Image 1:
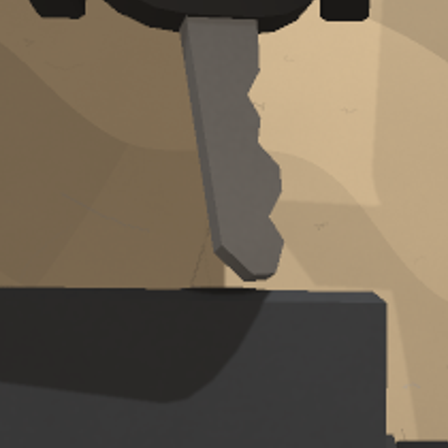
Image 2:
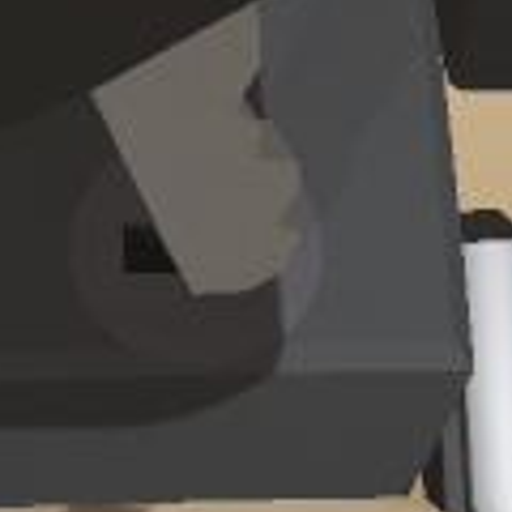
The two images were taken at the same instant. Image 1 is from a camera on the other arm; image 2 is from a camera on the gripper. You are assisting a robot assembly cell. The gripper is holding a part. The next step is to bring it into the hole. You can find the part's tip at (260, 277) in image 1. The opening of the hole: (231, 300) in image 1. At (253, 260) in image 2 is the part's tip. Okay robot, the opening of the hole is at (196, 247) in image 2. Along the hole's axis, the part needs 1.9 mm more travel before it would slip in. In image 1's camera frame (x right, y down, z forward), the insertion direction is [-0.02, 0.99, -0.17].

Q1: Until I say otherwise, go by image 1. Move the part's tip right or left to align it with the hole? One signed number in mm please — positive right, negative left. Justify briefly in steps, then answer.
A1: Tip at (260, 277), hole at (231, 300)
Gap along the axis ≈ 1.9 mm
Pushed straight in, it lands at (259, 297)
Its miss has a component of 28.3 px right
Scale that way ≈ 10.71 px/mm
Offset = 28.3 / 10.71 = 2.6 mm
Final answer: -2.6
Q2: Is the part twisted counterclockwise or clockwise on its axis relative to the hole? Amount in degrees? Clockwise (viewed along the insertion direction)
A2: counterclockwise, 26°
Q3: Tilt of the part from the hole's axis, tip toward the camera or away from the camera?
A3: toward
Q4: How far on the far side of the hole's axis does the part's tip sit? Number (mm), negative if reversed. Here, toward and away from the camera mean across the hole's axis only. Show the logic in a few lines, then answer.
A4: Image 1: tip at (260, 277), hole at (231, 300)
Image 2: tip at (253, 260), hole at (196, 247)
Let g be the gap along the axis, d the offset away from image 1's camera, and s the offset to the right in image 1
s ≈ 2.6 mm
In image 1 it looks 2.2 mm out along the axis: 0.99 g - 0.17 d = 2.2
In image 2 it looks -0.5 mm out along the axis: 0.39 g + 0.9 d + 0.2 s = -0.5
Solving: g = 1.9 mm, d = -2.0 mm
Final answer: -2.0
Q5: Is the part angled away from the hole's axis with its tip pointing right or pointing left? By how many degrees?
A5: right, 11°
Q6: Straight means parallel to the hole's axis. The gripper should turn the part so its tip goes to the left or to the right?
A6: So the tip goes to the left.
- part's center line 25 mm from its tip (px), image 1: (219, 31)
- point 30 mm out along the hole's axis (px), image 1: (242, 4)
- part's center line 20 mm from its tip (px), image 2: (185, 77)
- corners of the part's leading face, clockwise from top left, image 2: (223, 251), (260, 230), (284, 270), (247, 290)
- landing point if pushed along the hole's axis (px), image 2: (252, 274)
